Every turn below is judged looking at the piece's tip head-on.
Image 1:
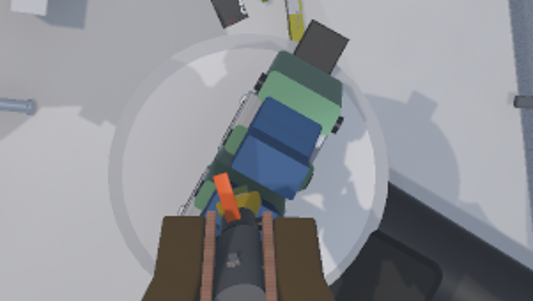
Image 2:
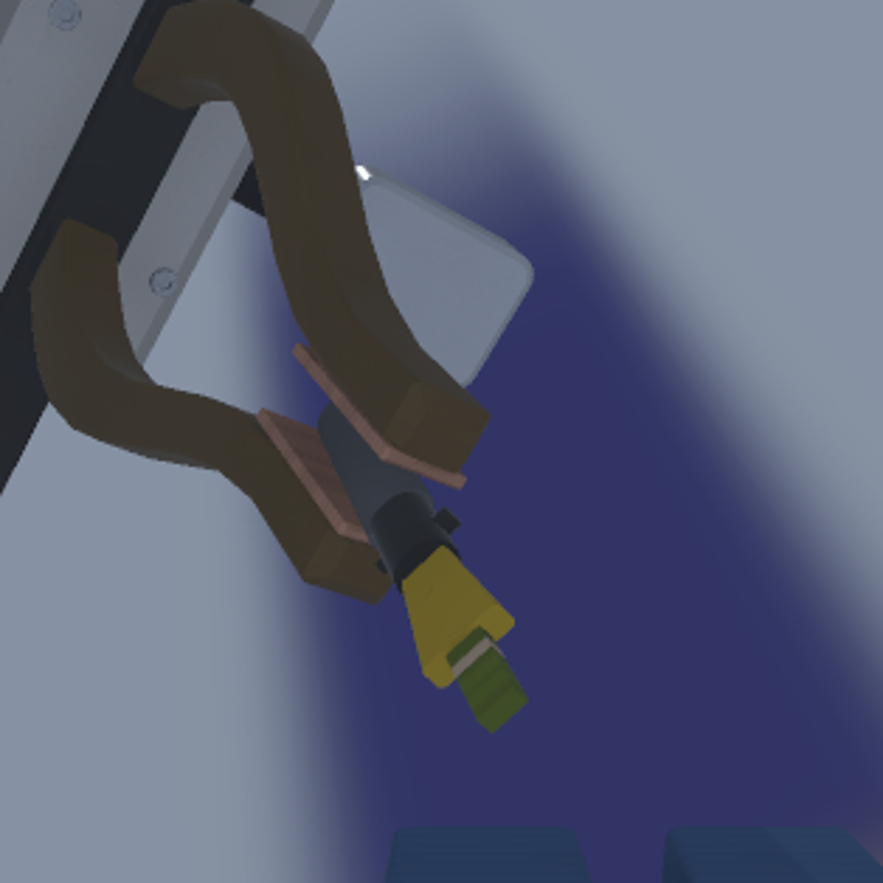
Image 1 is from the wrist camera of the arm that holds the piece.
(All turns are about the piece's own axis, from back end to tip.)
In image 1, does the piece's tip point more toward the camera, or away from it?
Away
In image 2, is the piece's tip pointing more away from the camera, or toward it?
Toward
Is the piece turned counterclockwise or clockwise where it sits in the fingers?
Clockwise
